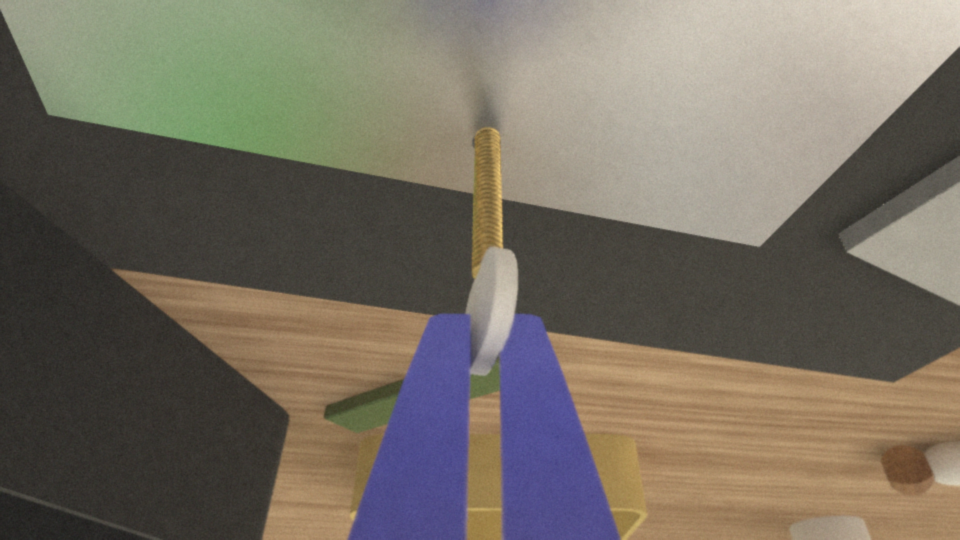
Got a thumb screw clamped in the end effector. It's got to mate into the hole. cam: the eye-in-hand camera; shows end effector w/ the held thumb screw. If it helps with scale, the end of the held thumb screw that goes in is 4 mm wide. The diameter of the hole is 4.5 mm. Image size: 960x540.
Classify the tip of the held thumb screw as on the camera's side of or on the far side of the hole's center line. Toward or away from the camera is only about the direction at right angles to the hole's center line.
Camera's side
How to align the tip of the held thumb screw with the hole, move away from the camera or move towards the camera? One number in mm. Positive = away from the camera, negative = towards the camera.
1
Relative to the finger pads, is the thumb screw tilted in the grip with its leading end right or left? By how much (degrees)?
0 degrees
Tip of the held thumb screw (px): [487, 137]
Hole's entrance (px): [486, 142]
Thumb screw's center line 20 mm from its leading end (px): [487, 235]
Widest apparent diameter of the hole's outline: 29 px
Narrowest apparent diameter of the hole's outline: 23 px
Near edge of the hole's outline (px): [486, 130]
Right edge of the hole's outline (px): [500, 142]
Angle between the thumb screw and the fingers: 0 degrees
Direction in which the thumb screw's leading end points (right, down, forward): [0.00, -0.80, 0.61]
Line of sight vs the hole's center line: 39 degrees
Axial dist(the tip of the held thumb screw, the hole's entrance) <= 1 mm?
Yes
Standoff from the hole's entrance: 0 mm
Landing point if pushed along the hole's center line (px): [487, 136]
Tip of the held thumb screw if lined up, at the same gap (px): [486, 143]
